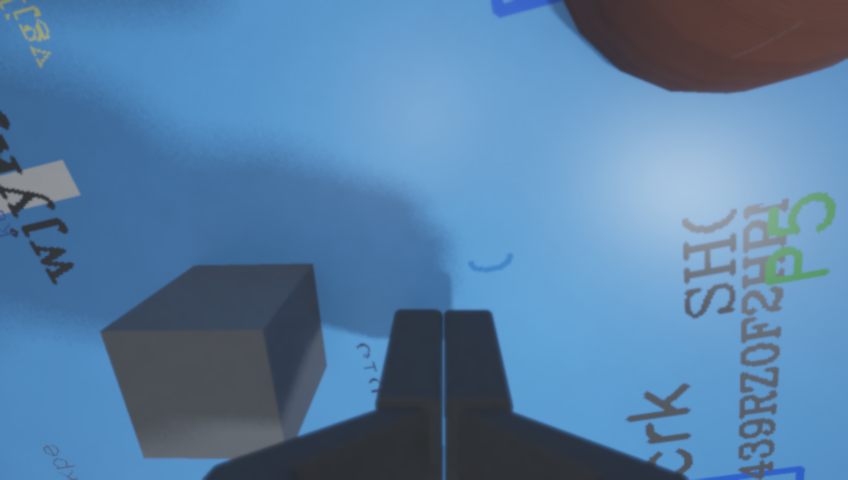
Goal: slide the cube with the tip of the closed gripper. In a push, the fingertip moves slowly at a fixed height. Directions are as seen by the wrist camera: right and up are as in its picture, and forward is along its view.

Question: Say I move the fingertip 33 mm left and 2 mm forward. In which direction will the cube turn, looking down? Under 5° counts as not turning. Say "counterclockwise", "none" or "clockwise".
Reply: none

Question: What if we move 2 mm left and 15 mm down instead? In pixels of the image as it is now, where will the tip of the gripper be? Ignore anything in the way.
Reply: (433, 417)

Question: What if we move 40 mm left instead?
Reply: (253, 345)
